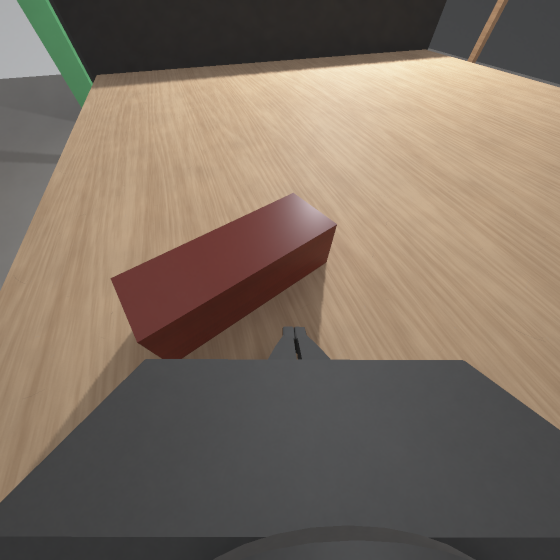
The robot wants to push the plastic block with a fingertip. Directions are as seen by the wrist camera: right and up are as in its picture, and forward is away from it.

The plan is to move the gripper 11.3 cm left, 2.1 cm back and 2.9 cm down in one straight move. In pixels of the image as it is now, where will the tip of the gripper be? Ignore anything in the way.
[103, 391]

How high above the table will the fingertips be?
2.5 cm

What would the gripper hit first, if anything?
Nothing

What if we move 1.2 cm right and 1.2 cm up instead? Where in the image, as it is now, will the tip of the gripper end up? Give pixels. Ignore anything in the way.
[310, 316]
